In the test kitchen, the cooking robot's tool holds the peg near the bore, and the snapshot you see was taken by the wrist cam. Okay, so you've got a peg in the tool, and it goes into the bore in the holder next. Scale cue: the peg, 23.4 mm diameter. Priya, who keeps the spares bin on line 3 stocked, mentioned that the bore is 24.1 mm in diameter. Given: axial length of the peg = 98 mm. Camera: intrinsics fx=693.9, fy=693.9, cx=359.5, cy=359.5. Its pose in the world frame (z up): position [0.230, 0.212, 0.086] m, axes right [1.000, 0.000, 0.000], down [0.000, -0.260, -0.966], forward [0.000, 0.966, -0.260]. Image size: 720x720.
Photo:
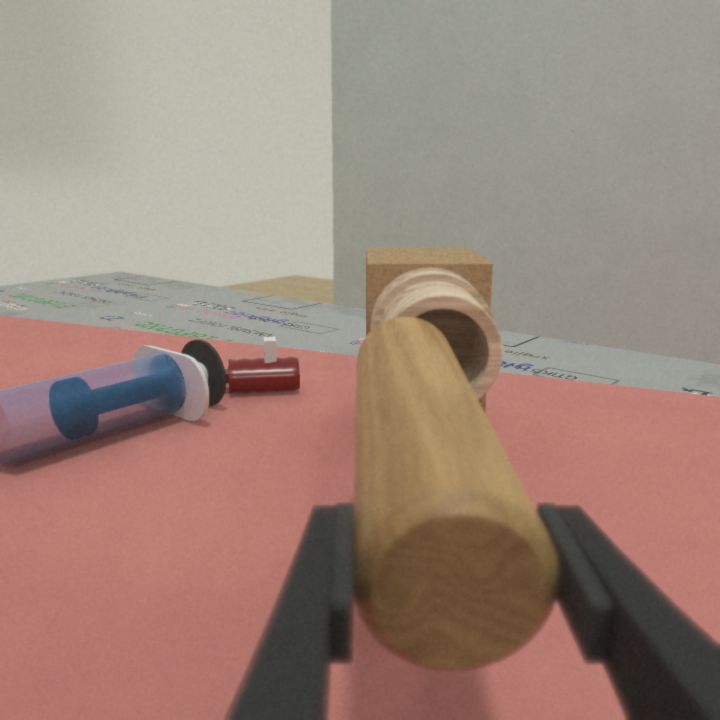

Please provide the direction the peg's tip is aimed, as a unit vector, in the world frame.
[0.00, 1.00, 0.00]
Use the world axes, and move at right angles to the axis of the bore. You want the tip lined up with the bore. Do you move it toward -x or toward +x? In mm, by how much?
+x, 9.8 mm
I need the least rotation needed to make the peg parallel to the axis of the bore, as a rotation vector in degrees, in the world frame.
[0, 0, 0]
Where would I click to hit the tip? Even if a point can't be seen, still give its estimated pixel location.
(404, 361)
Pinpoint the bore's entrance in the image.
(441, 355)
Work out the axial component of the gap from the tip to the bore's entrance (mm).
4.9 mm
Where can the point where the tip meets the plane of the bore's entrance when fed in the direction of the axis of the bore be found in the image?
(402, 356)
